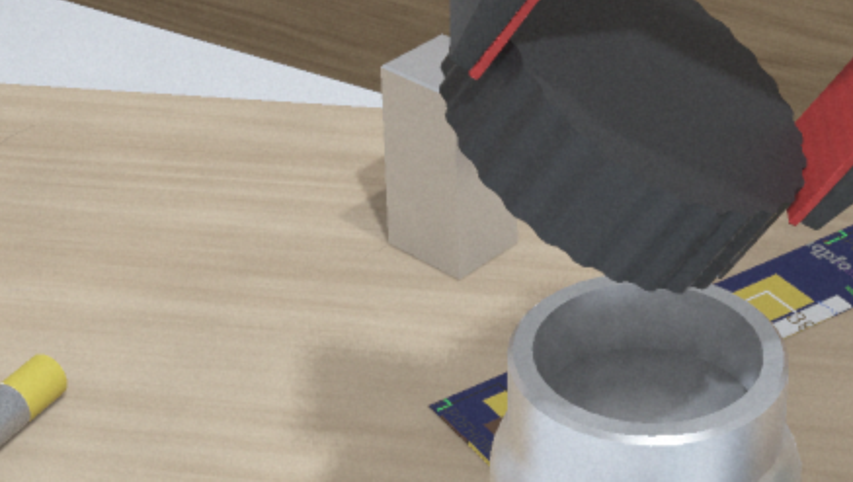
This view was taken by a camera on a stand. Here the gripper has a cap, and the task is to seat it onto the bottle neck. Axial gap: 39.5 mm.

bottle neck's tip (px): (647, 350)
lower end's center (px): (592, 152)
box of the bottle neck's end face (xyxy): [513, 272, 783, 436]
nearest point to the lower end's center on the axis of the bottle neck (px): (652, 129)
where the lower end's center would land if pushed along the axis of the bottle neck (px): (590, 374)
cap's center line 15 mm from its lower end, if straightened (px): (593, 60)

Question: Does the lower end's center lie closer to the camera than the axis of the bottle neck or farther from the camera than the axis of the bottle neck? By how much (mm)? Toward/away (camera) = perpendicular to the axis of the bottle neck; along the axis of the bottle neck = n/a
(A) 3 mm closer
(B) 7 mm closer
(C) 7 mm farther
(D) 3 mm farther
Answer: B

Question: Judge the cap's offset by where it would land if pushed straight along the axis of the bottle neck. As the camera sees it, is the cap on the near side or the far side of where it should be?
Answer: the near side

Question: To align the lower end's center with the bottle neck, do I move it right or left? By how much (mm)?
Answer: right, 9 mm

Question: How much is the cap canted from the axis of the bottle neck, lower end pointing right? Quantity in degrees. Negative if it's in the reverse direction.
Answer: -33

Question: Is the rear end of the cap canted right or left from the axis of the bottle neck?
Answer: right

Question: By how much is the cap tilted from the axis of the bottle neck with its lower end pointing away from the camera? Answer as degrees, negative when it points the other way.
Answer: 6

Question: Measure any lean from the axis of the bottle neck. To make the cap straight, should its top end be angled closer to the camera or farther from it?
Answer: It should be angled farther from the camera.
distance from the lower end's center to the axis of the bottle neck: 11 mm
